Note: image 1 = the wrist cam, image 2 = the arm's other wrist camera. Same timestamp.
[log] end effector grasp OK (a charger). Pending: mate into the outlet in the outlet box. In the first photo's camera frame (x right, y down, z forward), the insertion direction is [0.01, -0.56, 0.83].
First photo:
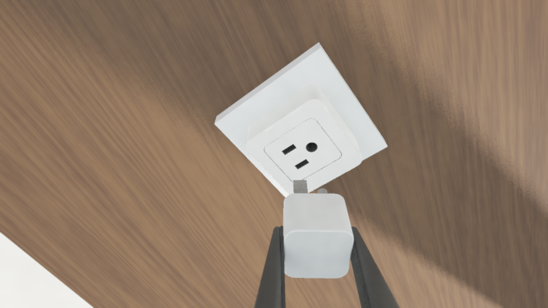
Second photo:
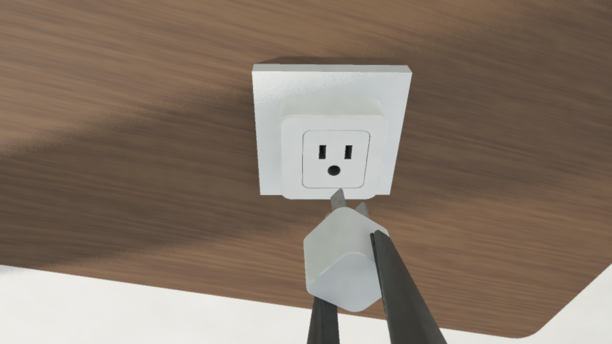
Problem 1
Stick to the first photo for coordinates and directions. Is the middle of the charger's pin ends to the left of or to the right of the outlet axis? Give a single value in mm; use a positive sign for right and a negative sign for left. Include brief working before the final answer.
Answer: Tip at [309, 191], outlet at [303, 152]
Gap along the axis ≈ 34.1 mm
Pushed straight in, it lands at [304, 152]
Its miss has a component of 2.0 px right
Scale that way ≈ 1.78 px/mm
Offset = 2.0 / 1.78 = 1.1 mm
=> 1.1
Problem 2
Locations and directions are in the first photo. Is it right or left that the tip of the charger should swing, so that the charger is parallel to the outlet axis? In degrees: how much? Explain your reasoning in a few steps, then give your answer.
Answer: Tip at [309, 191]
30 mm back along its center line: [315, 237]
If it were straight, that would be at [315, 239]
The difference has a component of 0.4 px left
At about 2.47 px/mm, that's 0.4 / 2.47 = 0.2 mm
Its tail end leans asin(0.2 / 30) = 0° that way
=> 0°
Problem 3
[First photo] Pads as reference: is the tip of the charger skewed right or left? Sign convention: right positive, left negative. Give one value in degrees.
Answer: 1
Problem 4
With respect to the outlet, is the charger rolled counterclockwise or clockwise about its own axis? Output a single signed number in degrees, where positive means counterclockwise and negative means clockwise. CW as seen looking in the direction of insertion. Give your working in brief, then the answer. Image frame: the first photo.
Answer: Across its tip, its midline runs from [292, 191] to [326, 191]
Matched to the outlet, that would run from [295, 199] to [324, 183]
So it's rolled about 37° clockwise
=> -37
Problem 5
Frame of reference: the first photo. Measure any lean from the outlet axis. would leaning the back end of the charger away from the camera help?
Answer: yes
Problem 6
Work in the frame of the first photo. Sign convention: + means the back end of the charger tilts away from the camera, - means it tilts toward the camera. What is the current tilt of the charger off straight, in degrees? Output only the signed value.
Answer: -2
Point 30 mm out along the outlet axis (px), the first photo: [306, 186]
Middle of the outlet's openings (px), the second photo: [334, 160]
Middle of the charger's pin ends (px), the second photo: [339, 207]
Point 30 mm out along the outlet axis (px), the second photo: [340, 199]
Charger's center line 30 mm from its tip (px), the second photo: [350, 262]
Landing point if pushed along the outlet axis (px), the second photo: [333, 162]
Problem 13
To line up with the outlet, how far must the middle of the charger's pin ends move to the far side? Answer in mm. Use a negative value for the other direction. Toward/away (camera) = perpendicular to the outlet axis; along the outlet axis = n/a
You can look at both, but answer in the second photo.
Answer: -0.8
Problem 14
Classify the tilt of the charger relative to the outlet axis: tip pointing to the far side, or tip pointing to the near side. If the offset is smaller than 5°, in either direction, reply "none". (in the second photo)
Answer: none
